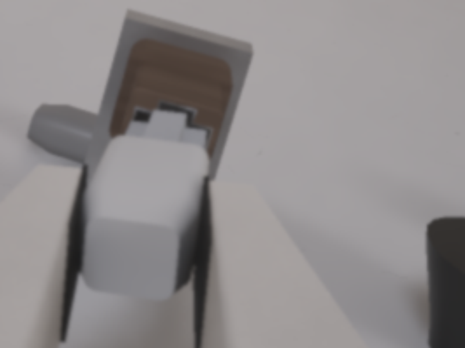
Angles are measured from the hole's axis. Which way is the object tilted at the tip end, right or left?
Right

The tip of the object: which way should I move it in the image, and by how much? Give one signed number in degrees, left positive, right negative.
4°

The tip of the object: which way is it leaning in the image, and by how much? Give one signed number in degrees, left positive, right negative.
-4°

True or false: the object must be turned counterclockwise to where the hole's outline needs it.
False
